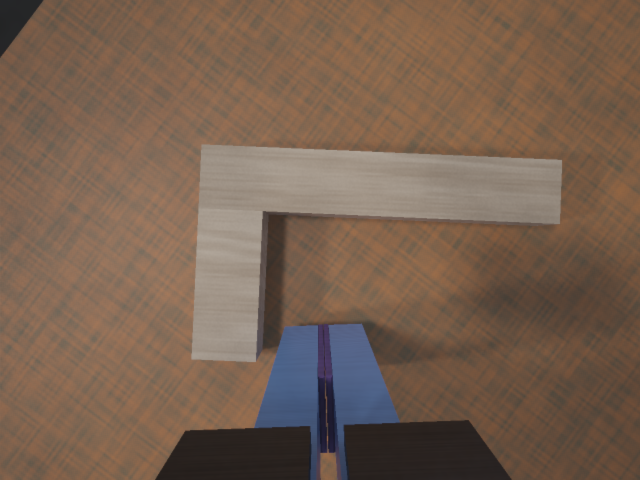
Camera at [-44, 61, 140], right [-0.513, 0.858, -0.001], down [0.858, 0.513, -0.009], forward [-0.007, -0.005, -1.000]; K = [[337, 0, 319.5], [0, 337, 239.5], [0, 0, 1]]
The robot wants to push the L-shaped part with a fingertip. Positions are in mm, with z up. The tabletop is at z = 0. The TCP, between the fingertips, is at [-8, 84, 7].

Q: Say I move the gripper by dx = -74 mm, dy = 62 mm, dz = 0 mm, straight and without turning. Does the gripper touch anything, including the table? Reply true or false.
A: false

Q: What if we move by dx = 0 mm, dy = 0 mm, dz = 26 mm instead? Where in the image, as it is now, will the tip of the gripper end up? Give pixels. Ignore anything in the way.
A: [325, 377]

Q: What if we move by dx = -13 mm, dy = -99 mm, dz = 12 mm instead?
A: [106, 187]
